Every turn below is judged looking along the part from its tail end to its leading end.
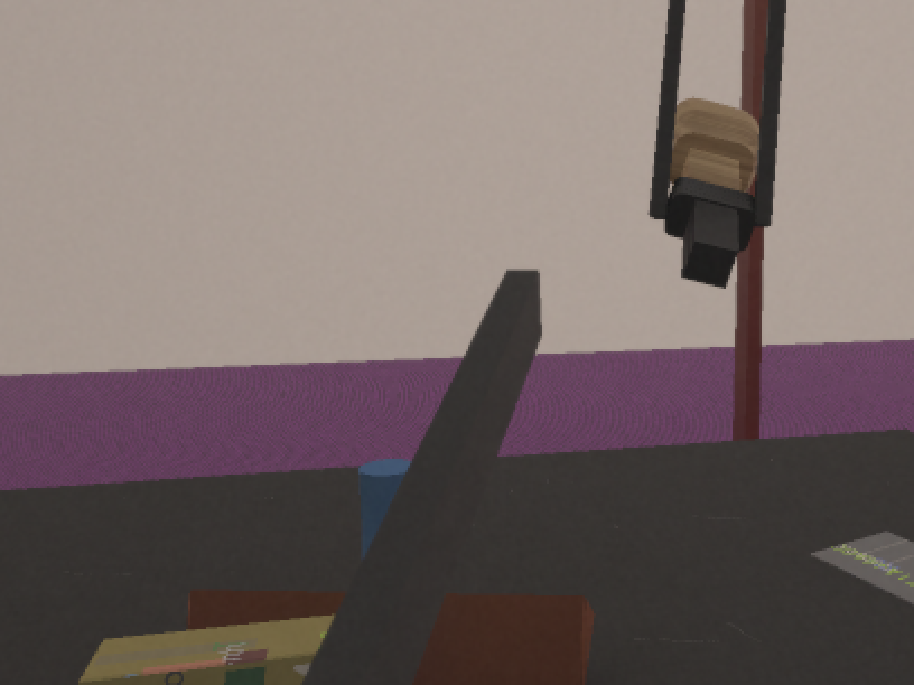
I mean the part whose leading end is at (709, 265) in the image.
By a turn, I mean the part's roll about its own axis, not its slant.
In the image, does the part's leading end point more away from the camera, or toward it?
Toward
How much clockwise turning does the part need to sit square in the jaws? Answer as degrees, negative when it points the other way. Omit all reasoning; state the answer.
11.6
